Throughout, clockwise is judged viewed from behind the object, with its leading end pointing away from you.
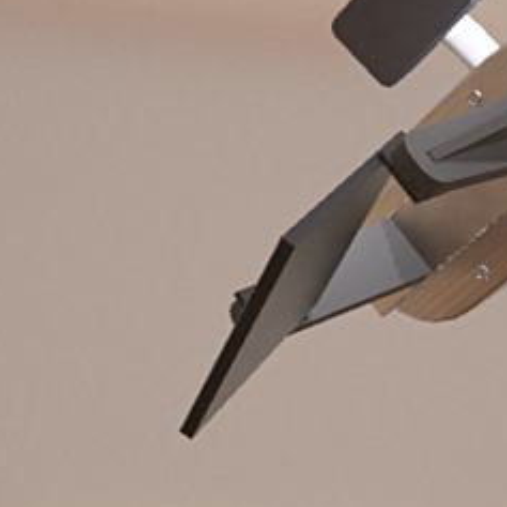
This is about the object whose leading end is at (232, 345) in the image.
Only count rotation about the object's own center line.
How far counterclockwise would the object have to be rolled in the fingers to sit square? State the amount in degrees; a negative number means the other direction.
15
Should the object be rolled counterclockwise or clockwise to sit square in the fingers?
Counterclockwise
